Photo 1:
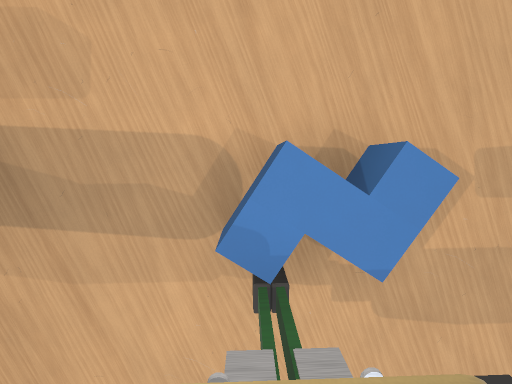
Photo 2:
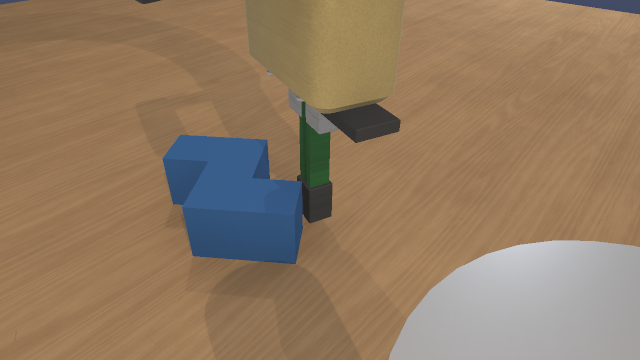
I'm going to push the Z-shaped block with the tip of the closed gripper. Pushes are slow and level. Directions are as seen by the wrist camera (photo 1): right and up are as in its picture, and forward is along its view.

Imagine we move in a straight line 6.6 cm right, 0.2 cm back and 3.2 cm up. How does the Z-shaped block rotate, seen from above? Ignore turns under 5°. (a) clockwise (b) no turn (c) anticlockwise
c

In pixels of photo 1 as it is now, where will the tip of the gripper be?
(389, 217)

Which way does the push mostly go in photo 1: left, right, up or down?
right

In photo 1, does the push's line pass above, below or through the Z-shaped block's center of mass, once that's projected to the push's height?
Below it

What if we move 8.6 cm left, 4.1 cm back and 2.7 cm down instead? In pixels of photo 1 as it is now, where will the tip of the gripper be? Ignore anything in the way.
(50, 379)
